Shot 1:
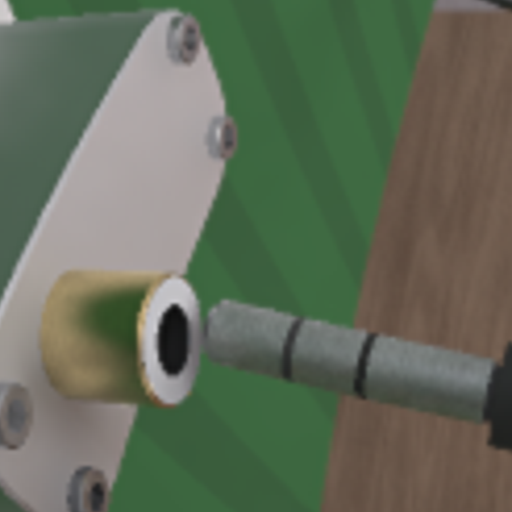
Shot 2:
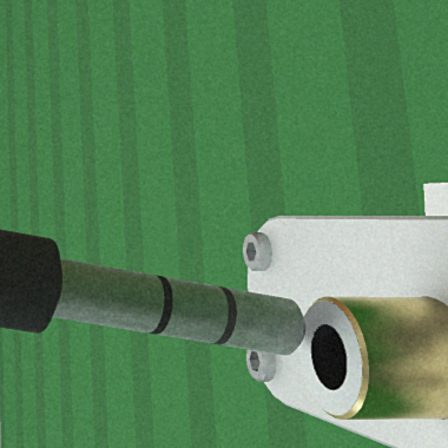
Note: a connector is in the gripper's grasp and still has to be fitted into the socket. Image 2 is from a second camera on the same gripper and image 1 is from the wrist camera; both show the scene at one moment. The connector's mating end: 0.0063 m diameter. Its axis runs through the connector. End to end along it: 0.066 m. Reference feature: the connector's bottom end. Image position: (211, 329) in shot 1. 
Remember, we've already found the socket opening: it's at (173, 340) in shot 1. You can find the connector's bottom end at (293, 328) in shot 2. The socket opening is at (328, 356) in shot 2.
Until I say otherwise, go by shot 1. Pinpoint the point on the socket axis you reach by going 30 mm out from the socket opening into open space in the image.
(469, 356)

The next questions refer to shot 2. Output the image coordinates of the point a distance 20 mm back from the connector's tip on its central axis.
(129, 300)

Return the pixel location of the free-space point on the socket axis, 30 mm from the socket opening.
(59, 357)

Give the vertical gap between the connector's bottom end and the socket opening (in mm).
2

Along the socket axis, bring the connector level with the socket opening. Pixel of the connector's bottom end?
(311, 328)

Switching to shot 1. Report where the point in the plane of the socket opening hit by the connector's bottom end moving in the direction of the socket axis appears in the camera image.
(193, 328)

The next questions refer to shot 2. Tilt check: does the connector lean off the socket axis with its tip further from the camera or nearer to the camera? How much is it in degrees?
6° further

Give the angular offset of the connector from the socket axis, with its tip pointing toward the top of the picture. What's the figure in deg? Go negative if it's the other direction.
-8

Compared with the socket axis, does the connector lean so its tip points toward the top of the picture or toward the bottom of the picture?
Down

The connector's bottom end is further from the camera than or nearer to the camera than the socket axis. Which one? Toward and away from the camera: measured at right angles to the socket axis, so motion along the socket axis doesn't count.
Further

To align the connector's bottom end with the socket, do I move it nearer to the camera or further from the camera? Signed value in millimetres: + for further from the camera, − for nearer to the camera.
-3

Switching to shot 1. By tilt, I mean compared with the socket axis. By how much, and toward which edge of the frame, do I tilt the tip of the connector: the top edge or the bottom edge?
9° toward the bottom edge

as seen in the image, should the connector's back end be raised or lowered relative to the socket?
it should be raised.
